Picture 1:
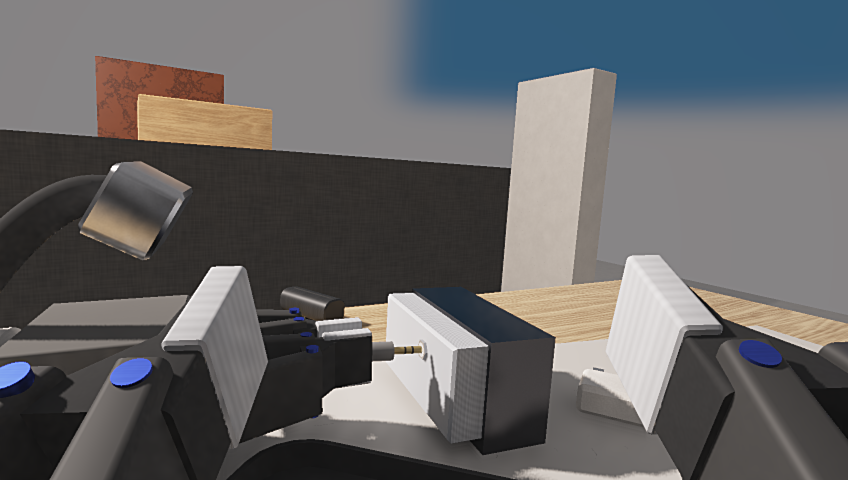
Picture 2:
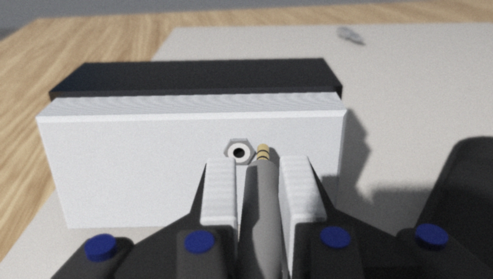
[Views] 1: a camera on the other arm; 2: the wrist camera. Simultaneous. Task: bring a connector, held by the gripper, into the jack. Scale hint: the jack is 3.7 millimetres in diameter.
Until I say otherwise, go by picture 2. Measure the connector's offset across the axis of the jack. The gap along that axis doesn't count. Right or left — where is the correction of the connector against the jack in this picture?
Left

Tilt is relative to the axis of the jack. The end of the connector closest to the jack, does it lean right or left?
It leans right.

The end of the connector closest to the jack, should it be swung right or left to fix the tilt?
It should be swung left.

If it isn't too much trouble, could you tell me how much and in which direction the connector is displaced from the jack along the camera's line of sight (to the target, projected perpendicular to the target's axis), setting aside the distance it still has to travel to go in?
2.7 mm toward the camera

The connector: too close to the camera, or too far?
Too close
